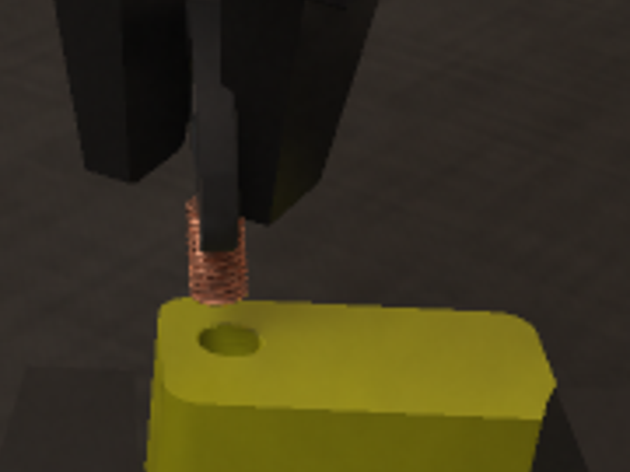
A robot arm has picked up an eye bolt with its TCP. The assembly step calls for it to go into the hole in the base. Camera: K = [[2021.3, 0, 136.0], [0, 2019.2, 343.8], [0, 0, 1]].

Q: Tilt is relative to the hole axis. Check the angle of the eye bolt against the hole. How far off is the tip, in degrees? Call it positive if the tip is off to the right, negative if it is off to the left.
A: +7.4°

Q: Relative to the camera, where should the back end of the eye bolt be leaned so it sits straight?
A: Toward the camera

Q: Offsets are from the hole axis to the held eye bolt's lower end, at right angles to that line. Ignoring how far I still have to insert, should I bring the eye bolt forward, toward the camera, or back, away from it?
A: I should bring it back.

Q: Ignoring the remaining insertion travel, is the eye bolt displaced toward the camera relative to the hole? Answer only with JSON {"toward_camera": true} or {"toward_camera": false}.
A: {"toward_camera": true}

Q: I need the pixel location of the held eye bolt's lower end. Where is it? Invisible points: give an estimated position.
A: x=218, y=294

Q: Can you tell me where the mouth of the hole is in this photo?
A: x=229, y=339

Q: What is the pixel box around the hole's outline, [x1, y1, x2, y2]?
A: [198, 323, 261, 355]

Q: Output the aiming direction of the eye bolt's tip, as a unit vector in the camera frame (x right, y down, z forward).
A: [0.06, 0.89, 0.45]

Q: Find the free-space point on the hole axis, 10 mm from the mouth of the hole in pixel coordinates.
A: x=236, y=277

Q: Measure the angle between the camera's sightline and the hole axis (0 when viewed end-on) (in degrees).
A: 59.6°

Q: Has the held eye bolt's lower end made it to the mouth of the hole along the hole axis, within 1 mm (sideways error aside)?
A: no

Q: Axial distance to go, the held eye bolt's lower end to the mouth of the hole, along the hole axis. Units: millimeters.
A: 8 mm

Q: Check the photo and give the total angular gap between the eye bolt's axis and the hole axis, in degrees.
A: 8.1°
